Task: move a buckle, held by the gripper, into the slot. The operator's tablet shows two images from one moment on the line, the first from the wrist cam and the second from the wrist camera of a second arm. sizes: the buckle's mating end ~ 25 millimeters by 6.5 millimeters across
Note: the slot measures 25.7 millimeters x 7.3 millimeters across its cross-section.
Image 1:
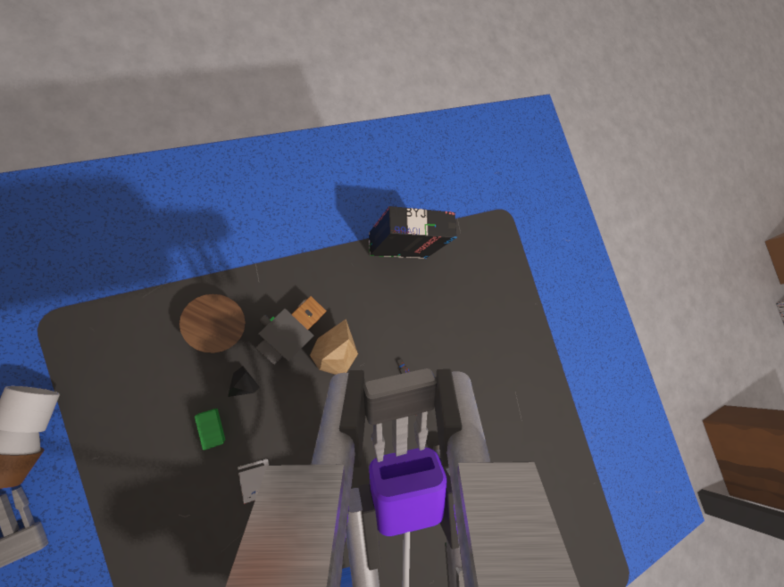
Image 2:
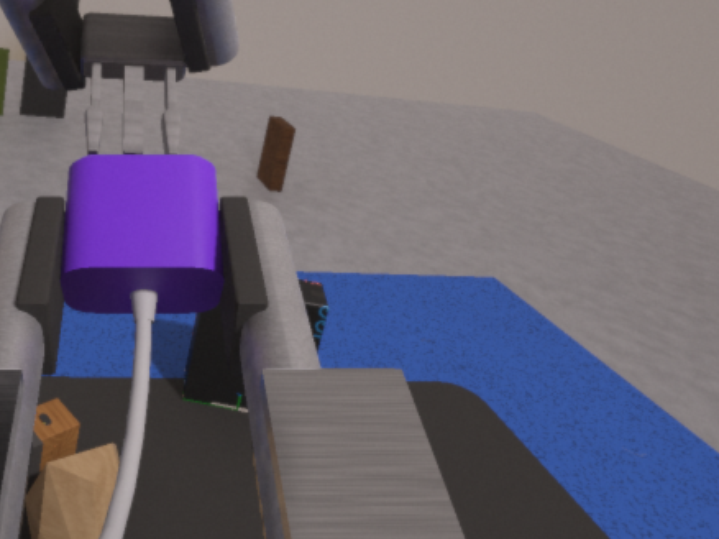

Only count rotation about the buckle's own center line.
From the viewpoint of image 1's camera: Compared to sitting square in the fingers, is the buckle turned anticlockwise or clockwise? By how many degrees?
Anticlockwise, 18°

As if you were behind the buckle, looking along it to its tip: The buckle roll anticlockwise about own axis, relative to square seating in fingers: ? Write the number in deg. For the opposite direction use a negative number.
18

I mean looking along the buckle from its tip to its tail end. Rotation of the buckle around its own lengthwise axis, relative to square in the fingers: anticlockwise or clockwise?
Clockwise

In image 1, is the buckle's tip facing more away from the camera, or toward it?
Away

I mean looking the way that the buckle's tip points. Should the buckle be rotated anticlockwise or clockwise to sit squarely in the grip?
Clockwise
